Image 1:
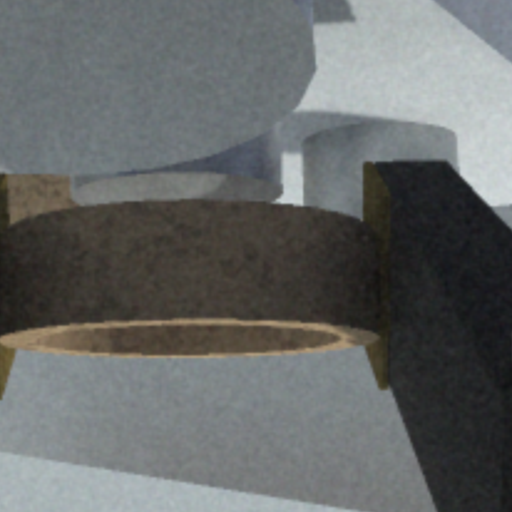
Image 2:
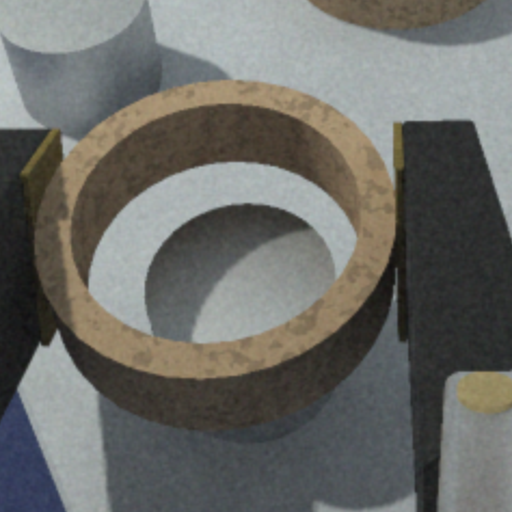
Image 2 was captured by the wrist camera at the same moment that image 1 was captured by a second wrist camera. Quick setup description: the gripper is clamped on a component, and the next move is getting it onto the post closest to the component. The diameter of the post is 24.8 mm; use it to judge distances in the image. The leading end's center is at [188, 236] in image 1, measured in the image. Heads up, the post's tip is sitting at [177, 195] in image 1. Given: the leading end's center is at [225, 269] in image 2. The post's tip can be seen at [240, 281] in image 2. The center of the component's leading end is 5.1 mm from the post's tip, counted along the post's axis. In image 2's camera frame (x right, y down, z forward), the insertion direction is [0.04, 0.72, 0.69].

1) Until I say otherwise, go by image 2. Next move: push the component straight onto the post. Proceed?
Yes. It's lined up and straight, so guide it straight on.
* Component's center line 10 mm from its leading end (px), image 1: [188, 323]
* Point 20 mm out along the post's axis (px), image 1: [179, 369]
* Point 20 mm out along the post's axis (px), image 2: [223, 186]
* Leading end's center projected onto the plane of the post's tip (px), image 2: [229, 292]
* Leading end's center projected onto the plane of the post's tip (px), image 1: [187, 192]
